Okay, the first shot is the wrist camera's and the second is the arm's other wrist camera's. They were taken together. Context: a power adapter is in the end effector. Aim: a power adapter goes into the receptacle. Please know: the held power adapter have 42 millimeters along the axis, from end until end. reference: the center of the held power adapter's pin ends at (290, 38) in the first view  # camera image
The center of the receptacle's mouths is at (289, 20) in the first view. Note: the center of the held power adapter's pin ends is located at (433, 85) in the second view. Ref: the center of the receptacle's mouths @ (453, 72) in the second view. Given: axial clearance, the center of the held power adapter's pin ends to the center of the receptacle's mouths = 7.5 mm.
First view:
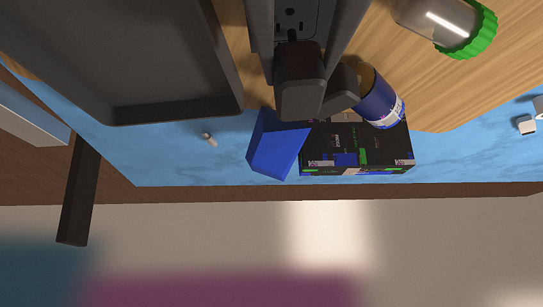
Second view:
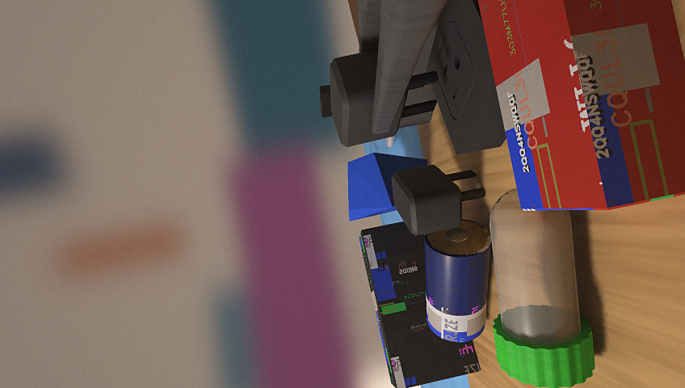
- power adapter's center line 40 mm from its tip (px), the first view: (300, 102)
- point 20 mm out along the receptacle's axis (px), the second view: (405, 81)
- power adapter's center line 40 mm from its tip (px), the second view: (339, 106)
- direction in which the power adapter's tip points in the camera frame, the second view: [0.97, -0.24, 0.10]
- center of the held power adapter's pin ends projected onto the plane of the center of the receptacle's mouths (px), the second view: (450, 82)
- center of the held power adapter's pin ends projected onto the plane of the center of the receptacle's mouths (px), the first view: (289, 27)
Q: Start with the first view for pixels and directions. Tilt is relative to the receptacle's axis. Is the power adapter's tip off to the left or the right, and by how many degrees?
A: The left, 3°
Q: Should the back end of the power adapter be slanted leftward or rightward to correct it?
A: It should be slanted leftward.
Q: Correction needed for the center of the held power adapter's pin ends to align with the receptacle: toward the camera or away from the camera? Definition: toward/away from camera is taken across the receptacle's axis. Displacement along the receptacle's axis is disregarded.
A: toward
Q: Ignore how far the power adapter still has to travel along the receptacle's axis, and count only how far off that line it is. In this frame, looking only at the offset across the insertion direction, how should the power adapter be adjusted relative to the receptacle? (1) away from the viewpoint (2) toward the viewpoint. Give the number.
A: 2
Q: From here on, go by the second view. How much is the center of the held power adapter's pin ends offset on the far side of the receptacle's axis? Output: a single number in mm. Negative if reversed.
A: +4.5
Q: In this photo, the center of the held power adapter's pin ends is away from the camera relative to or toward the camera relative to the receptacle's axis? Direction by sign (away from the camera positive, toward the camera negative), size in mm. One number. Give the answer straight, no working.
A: +4.5
